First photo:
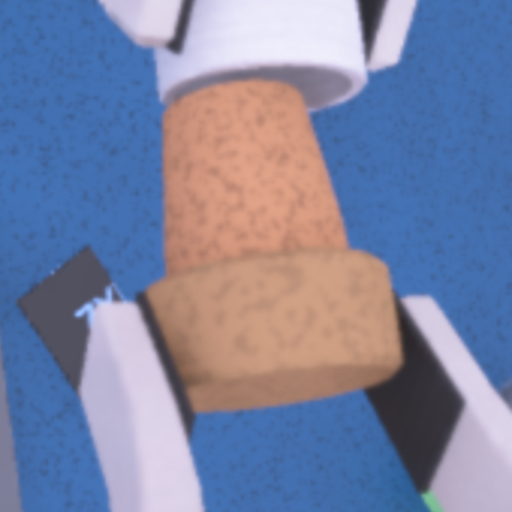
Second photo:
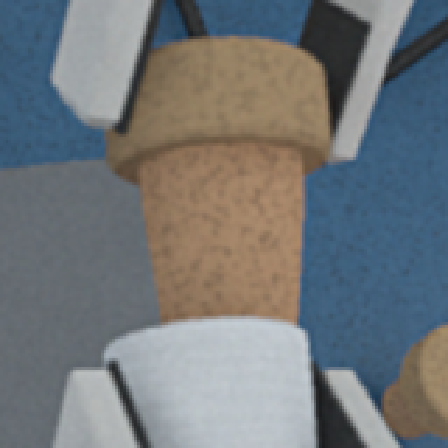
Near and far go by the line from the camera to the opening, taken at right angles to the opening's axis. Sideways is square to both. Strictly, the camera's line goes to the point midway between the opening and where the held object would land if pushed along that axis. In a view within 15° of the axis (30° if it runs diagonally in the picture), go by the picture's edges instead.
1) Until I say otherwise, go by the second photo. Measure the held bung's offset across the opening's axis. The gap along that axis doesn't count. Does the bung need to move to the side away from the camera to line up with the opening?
No
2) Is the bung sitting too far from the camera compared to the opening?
Yes
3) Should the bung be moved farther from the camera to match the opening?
No
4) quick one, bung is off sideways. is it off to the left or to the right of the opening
to the right
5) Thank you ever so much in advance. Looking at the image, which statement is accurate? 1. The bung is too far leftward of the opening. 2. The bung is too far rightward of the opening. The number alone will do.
2
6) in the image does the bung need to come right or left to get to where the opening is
left
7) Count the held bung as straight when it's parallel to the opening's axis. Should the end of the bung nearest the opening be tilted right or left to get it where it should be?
right
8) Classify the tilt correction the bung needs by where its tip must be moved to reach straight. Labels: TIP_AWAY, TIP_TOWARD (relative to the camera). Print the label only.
TIP_TOWARD
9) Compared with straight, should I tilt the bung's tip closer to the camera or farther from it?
Closer to the camera.
